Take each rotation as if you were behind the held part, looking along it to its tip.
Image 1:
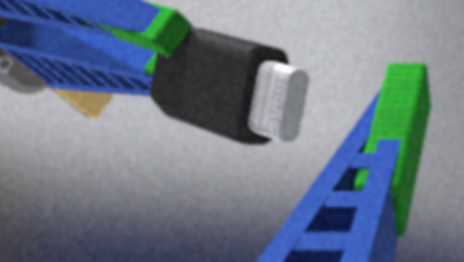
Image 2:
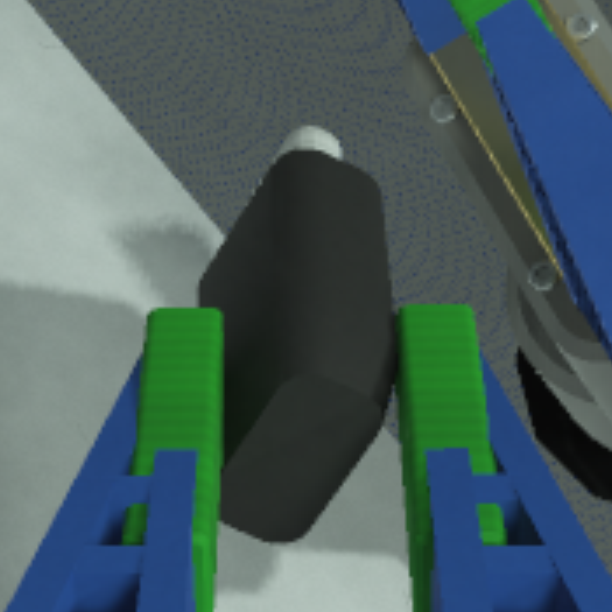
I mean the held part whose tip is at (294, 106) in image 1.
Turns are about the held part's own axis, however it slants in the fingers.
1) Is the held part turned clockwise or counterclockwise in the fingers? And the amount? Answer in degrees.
30° clockwise
